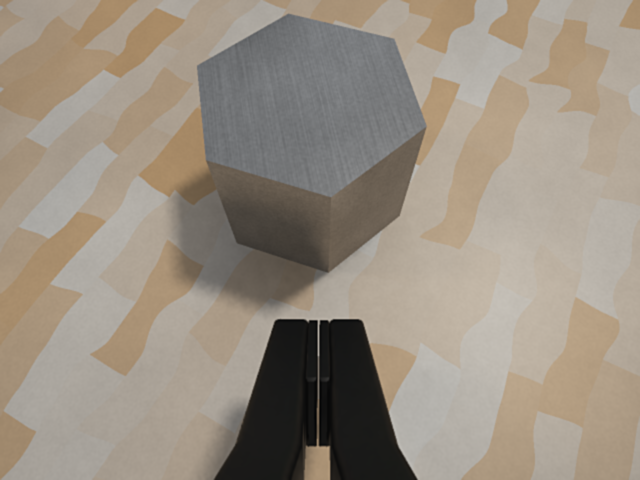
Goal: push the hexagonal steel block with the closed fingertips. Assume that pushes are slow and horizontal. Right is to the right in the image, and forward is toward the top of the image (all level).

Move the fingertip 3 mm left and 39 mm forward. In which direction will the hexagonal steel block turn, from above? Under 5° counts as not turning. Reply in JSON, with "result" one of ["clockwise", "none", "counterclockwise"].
{"result": "none"}

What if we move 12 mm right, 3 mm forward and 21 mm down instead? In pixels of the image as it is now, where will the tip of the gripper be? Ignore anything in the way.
[370, 355]

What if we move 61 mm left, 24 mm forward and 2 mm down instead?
[34, 240]
